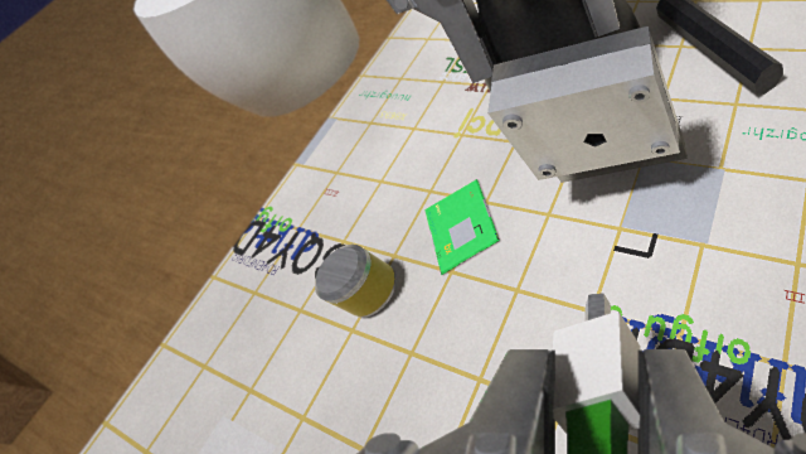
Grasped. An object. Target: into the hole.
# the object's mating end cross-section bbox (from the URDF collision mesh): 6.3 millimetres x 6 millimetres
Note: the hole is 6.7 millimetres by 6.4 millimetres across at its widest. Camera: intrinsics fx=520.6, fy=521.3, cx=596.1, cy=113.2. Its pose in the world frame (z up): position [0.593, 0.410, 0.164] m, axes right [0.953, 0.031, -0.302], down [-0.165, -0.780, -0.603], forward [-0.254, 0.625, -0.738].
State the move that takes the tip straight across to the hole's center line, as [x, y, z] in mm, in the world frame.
[-0.1, 0.0, -1.8]
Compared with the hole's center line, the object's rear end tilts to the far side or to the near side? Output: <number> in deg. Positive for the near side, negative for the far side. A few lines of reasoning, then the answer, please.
If it were straight, the object would be seen about 70° from end-on
It's seen about 48° from end-on
Its rear end leans 70 - 48 = 22° to the near side, so its tip points to the far side
So: 22
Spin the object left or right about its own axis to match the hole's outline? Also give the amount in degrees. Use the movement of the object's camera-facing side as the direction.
7° right
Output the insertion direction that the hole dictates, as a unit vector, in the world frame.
[-0.06, 1.00, 0.00]
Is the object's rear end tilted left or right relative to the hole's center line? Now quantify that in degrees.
1° left
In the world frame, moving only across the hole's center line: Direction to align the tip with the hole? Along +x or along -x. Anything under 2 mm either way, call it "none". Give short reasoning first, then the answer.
Move right ≈ 0.5 mm, along [0.96, 0.05, -0.29]
Move to the far side ≈ 1.7 mm, along [-0.29, -0.02, -0.96]
x: 0.5 × 0.96 + 1.7 × -0.29 = 0.0 mm
So: none
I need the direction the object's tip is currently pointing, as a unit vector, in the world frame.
[-0.14, 0.92, -0.36]
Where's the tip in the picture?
x=597, y=301
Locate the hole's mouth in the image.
x=595, y=139
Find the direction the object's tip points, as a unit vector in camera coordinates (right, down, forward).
[0.00, -0.48, 0.88]
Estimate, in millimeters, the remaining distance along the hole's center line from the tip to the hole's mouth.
51.2 mm
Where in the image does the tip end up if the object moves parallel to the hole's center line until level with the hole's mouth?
x=593, y=136
